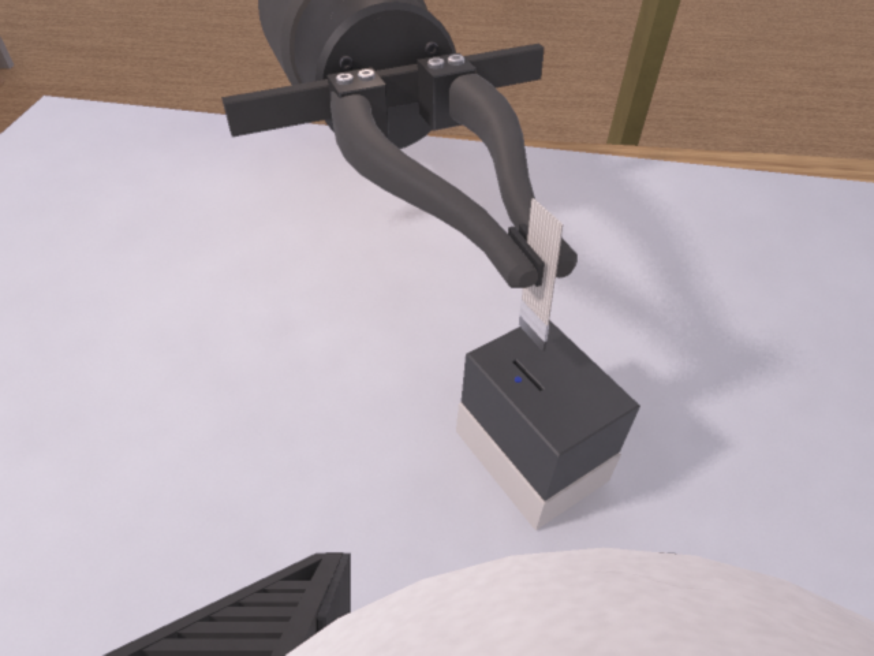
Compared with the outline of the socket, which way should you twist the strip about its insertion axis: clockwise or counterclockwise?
Twist it counterclockwise.
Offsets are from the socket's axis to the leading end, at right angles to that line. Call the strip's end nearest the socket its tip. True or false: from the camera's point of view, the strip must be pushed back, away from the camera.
False
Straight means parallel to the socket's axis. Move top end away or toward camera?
toward
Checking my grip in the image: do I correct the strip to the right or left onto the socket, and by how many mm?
Right, 1 mm
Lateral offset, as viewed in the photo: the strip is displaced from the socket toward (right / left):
Left
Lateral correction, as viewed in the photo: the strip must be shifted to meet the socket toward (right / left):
Right
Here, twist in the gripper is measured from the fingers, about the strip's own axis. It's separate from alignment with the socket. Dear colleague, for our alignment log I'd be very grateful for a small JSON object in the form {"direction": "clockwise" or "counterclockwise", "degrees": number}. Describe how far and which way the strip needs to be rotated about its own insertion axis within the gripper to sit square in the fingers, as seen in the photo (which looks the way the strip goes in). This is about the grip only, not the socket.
{"direction": "clockwise", "degrees": 6}
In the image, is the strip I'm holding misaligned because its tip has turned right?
Yes
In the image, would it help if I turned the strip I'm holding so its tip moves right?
No
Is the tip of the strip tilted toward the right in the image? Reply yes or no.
yes
